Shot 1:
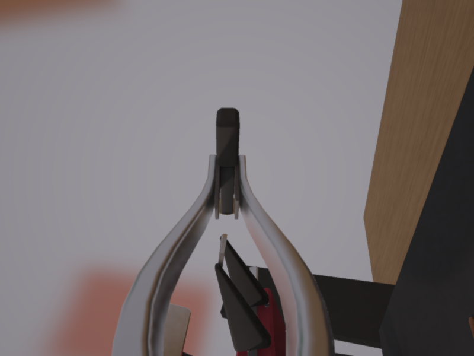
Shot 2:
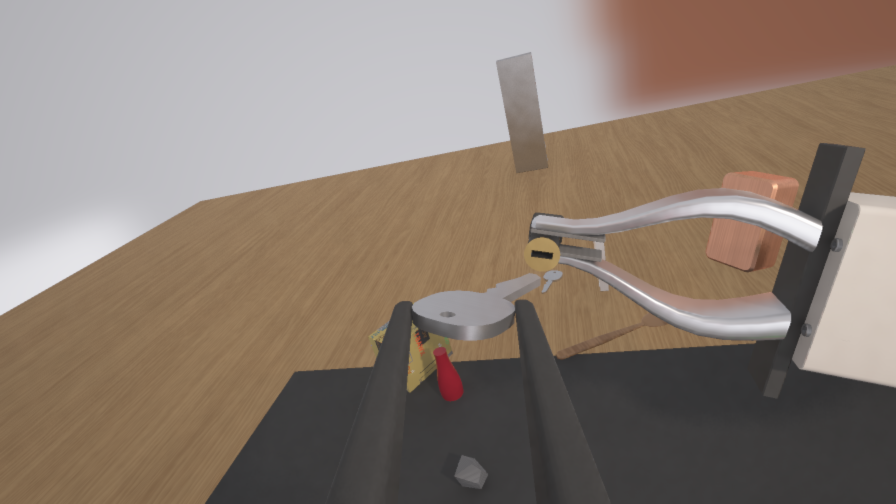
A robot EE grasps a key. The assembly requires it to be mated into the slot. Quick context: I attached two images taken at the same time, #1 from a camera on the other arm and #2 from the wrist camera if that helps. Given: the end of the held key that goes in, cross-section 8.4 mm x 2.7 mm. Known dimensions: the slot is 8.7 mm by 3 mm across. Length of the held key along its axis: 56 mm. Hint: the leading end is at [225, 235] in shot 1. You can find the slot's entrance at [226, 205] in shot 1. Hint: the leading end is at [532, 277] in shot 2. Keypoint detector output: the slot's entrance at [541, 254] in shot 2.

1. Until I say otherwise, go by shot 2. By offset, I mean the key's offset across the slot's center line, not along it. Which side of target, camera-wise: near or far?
Near.
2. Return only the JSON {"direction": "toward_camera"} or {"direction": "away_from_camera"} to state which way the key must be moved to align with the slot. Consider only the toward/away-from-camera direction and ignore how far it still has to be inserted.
{"direction": "away_from_camera"}
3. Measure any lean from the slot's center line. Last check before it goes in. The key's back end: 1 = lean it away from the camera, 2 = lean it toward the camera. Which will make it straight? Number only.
1
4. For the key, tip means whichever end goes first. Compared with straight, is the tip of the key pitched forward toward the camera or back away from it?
The tip is pitched back away from the camera.
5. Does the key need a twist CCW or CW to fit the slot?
It needs a 5° twist CW.
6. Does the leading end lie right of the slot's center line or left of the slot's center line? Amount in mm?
2 mm left
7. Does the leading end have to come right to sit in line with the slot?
Yes
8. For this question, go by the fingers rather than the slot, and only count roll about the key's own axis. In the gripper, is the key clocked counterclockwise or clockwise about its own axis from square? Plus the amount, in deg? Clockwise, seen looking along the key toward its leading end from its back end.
3° clockwise
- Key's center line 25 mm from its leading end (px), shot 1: [223, 245]
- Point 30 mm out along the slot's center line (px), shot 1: [226, 237]
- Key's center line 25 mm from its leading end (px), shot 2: [497, 295]
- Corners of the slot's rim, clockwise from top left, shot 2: [531, 249], [553, 252], [552, 259], [530, 256]
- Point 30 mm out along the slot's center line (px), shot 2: [537, 280]
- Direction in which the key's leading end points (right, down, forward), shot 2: [0.57, -0.17, 0.80]
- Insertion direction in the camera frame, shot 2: [0.25, -0.30, 0.92]
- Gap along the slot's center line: 30 mm
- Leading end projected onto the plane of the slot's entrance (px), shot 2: [538, 251]
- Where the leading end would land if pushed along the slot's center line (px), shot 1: [225, 203]
